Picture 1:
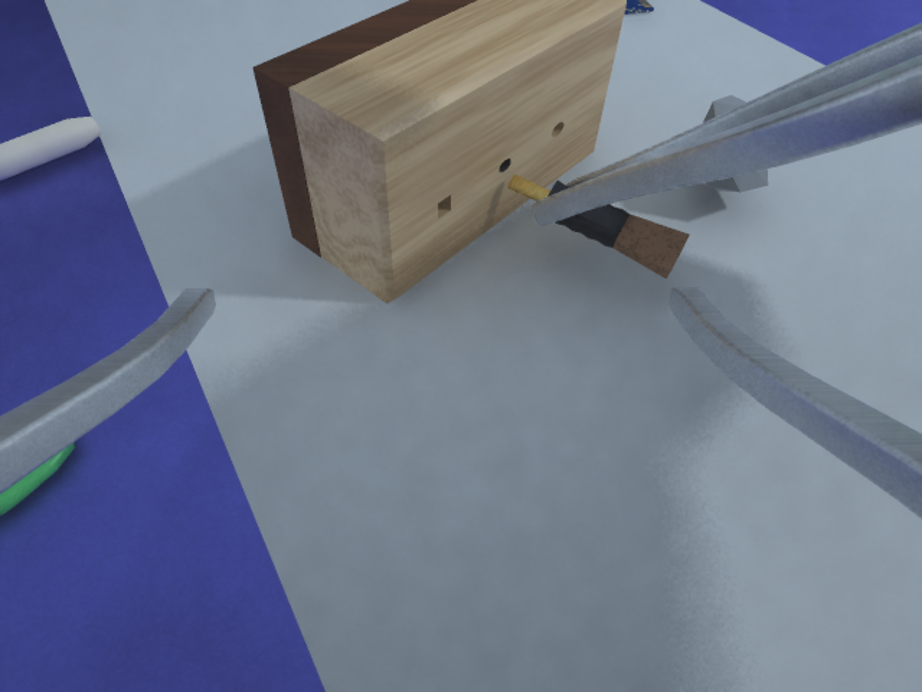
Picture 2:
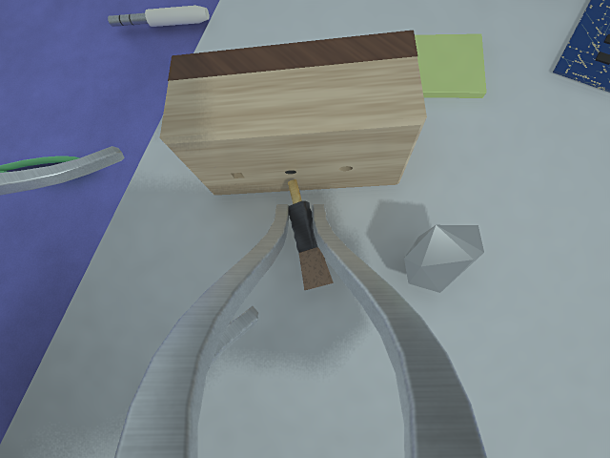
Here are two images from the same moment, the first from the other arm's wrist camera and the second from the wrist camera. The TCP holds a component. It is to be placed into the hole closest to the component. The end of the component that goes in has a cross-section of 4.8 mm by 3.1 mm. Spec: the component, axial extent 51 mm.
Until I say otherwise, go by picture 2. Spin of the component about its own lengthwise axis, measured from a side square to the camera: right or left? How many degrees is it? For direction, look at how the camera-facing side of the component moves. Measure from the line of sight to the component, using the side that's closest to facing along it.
Hard to tell from this view: somewhere between 49.0 deg left and 2.0 deg left. I'd look again from closer, or from another side.
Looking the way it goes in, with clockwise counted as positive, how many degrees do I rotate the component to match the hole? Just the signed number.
+20.0
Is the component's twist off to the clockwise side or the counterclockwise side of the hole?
counterclockwise
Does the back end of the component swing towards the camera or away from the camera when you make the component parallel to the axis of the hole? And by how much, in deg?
Towards, 4.5 deg
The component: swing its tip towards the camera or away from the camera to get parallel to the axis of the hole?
Away
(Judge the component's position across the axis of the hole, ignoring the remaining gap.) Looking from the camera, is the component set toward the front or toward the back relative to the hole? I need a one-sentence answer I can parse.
It is set toward the back.
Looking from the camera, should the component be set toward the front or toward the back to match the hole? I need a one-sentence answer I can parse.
It should be set toward the front.
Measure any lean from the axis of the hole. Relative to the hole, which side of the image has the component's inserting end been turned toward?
Left
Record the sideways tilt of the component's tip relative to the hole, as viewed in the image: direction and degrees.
Left, 13.5°
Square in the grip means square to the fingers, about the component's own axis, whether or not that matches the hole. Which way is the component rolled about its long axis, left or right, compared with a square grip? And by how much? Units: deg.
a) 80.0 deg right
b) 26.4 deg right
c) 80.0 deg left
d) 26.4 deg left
d
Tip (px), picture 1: (511,181)
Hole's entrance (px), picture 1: (505,165)
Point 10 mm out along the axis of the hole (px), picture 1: (532,180)
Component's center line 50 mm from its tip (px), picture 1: (673,254)
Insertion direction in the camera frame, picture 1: [-0.74, -0.52, 0.42]
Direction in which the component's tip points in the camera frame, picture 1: [-0.86, -0.46, 0.21]
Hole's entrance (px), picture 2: (290,172)
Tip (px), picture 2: (292,181)
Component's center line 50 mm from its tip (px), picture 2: (318,283)
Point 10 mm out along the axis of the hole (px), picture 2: (290,191)
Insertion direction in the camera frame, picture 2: [-0.01, -0.95, 0.30]
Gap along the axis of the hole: 0.0028 m
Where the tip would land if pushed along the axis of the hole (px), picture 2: (292,176)
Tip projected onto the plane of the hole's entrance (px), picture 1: (503,177)
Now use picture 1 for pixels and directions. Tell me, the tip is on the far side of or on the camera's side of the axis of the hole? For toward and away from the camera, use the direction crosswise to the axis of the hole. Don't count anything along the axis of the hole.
Far side
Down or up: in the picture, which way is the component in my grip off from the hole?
down
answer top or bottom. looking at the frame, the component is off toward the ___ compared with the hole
bottom
